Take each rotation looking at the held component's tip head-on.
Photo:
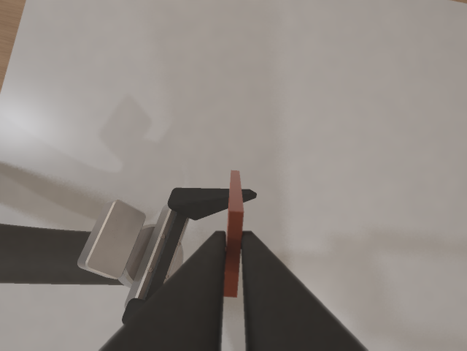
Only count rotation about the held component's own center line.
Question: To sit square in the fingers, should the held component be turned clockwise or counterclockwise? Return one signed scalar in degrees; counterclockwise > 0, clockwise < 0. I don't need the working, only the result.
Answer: -4.1
